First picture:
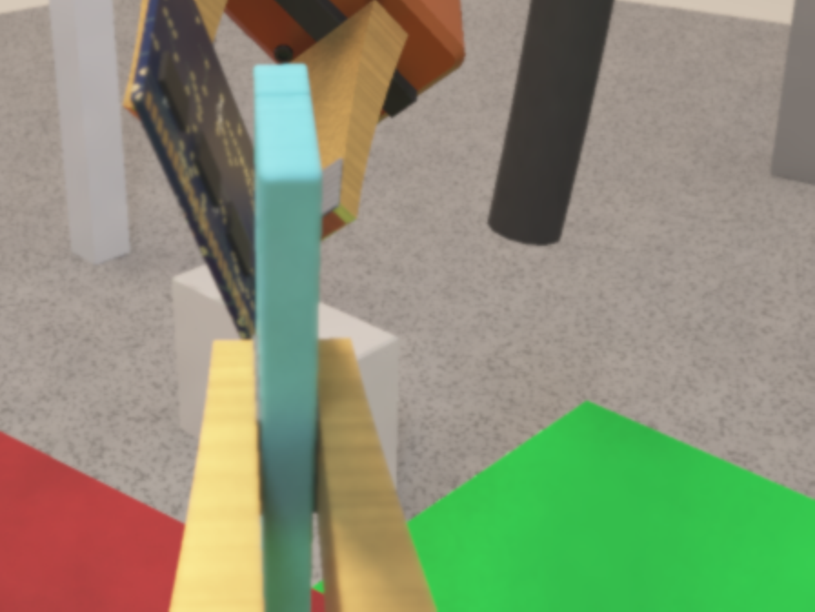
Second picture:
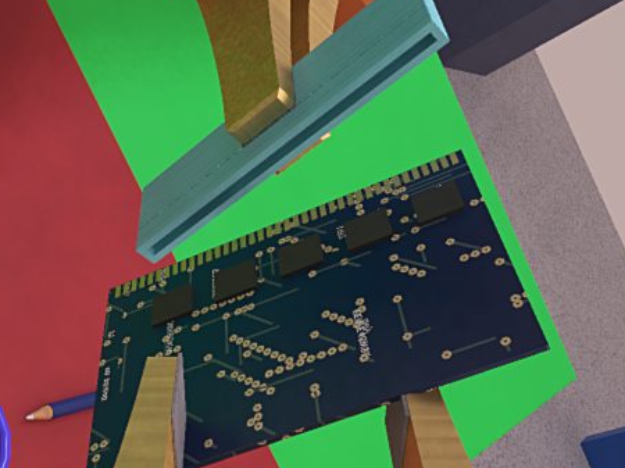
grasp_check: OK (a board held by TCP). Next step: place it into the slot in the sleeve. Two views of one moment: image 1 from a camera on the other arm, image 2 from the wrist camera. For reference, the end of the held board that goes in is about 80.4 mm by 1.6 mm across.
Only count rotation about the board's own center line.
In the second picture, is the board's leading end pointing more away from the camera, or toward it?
Away
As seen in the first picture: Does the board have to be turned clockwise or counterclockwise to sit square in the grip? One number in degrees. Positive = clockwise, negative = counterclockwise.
-25
